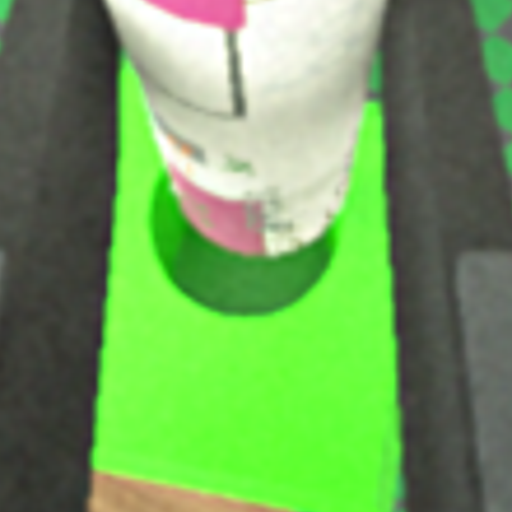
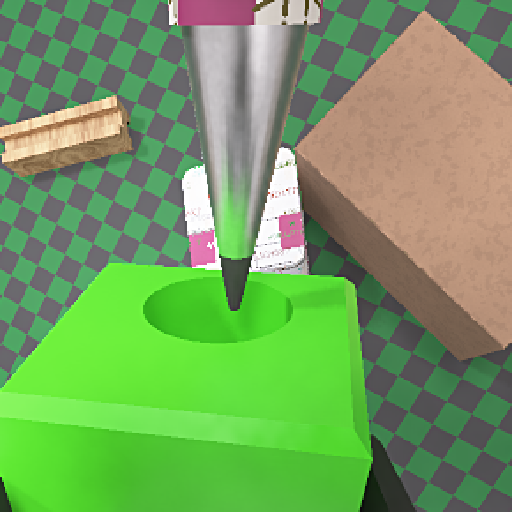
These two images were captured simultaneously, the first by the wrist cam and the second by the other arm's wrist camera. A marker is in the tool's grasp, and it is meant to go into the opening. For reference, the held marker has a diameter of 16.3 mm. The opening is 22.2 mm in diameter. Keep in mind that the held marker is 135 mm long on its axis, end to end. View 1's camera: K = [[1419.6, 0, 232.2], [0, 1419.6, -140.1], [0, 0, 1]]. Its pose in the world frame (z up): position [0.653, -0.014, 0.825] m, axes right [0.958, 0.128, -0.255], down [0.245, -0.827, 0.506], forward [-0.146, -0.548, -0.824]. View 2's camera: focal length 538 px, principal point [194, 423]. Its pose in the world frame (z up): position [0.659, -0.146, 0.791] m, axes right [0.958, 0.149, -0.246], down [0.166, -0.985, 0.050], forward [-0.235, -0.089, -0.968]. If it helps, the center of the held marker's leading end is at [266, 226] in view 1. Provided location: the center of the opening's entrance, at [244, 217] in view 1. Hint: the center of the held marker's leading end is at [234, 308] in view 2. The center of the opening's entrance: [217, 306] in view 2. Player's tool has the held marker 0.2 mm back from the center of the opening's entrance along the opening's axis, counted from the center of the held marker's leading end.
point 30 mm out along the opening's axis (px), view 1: [236, 160]
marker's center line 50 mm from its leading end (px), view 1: [258, 119]
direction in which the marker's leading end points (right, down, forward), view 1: [0.03, 0.41, 0.91]
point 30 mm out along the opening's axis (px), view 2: [221, 63]
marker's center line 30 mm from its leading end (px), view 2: [243, 61]
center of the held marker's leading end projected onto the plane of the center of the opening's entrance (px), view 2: [234, 309]
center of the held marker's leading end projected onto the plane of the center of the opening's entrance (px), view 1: [266, 226]
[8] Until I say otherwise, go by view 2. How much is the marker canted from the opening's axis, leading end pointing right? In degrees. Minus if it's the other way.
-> -0.1
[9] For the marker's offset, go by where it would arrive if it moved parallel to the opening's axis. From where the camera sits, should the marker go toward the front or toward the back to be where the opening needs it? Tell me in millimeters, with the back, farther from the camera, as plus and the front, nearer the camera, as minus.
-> +0.9 mm
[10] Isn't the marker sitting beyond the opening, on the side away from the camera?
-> No
